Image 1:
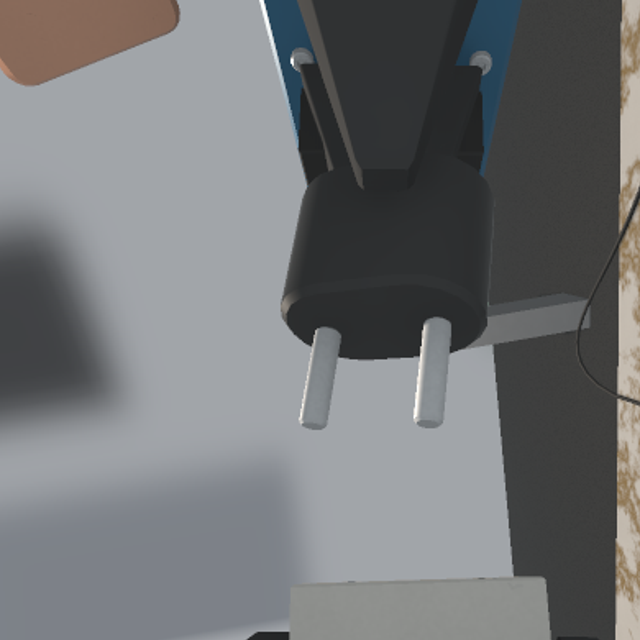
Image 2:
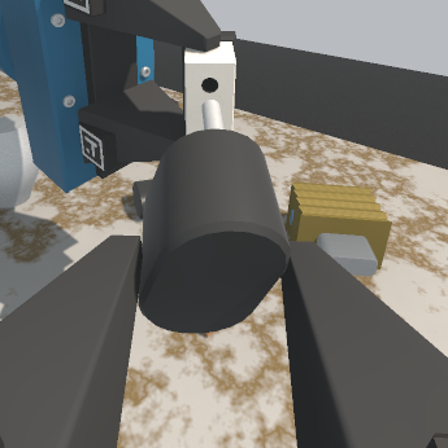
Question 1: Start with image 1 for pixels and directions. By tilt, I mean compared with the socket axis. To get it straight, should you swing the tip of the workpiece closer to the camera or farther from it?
farther
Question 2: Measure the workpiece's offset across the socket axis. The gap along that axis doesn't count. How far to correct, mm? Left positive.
-6.8 mm
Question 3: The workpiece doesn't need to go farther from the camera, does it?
Yes, it does.
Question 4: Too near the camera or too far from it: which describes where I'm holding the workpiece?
Too near the camera.
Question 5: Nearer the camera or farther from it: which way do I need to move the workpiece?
Farther from it.
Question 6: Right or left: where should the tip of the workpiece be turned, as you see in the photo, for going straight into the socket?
right
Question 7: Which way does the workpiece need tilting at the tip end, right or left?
Right
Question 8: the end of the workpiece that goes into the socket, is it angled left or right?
left
